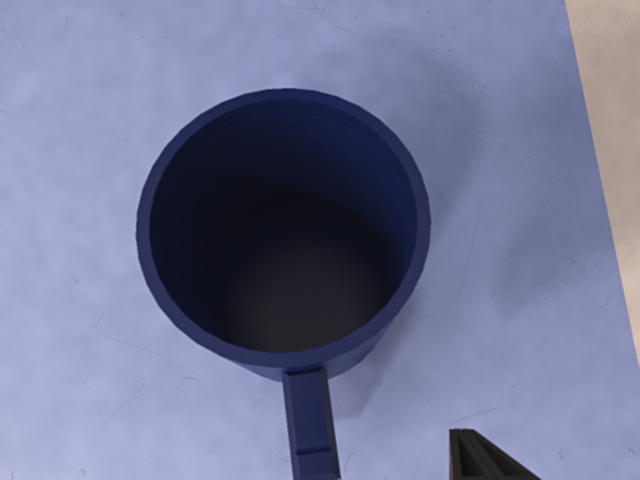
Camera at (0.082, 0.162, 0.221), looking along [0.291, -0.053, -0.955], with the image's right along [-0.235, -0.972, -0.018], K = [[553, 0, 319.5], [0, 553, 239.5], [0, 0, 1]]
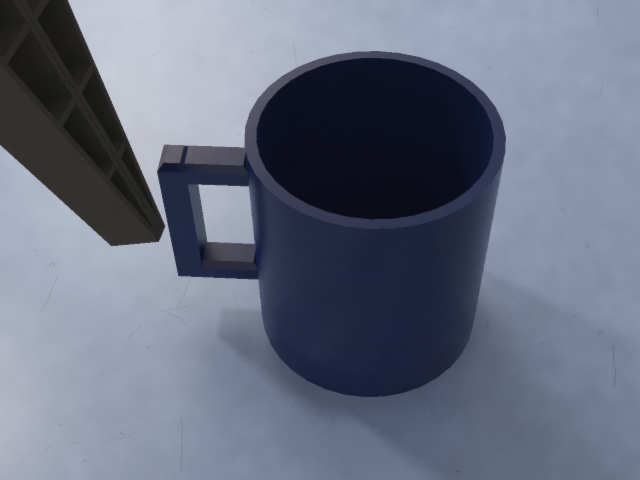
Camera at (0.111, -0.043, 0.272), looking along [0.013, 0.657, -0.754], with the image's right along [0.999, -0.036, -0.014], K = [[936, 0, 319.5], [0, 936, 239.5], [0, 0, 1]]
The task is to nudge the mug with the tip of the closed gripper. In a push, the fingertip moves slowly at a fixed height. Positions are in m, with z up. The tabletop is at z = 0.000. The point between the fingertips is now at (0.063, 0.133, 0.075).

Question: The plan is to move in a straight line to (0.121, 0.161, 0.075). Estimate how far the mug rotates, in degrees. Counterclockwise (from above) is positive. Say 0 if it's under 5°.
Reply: 0
